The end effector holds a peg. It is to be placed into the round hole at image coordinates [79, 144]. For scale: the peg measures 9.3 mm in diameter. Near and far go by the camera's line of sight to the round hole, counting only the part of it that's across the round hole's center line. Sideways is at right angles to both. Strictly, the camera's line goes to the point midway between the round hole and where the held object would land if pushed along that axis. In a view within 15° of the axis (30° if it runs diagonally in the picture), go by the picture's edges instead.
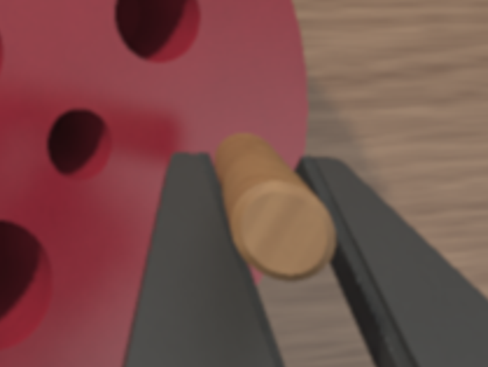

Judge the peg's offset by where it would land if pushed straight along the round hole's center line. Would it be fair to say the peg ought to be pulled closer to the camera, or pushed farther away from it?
pulled
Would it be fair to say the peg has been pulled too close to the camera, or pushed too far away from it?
pushed
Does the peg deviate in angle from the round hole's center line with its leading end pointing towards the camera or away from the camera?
Away
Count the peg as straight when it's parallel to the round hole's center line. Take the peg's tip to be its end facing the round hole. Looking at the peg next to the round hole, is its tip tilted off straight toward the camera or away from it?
Its tip is tilted off away from the camera.
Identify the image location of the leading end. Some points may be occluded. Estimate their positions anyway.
[246, 163]
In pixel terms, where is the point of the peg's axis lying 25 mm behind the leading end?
[259, 188]
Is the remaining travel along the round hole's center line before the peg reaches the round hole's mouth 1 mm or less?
No
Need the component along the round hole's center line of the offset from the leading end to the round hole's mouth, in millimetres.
10.3
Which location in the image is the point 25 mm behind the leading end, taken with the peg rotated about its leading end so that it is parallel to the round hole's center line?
[369, 202]
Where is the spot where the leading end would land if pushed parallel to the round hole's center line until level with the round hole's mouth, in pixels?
[208, 151]
